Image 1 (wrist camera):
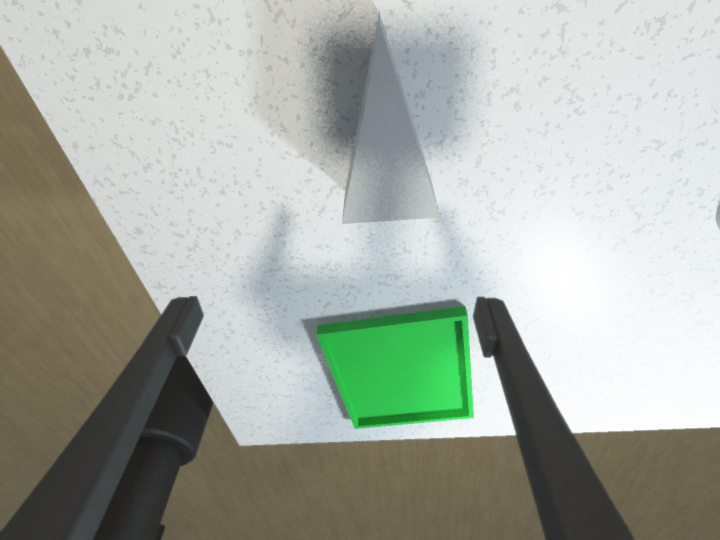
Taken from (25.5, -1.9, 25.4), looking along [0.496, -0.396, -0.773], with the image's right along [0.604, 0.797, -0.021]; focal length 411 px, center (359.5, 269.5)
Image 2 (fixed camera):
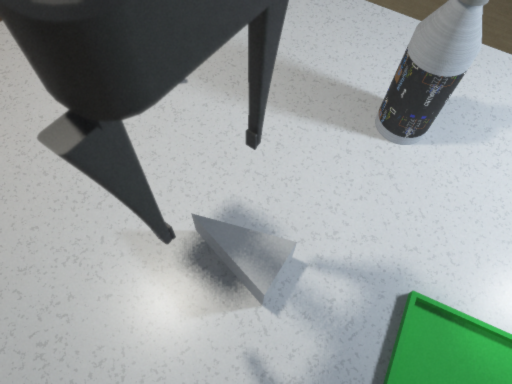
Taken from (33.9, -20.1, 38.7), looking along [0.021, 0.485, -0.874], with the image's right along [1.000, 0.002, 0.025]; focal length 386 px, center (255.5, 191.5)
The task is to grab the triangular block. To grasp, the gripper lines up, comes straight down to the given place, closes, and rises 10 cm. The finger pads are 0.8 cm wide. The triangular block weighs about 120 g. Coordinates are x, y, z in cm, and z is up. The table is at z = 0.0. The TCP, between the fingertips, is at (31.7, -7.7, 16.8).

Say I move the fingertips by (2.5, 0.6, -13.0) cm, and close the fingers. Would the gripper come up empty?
No

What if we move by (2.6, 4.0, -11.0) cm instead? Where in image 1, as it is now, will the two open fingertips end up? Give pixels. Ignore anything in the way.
(366, 146) and (529, 145)

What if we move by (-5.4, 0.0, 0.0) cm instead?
(14, 168) and (362, 166)
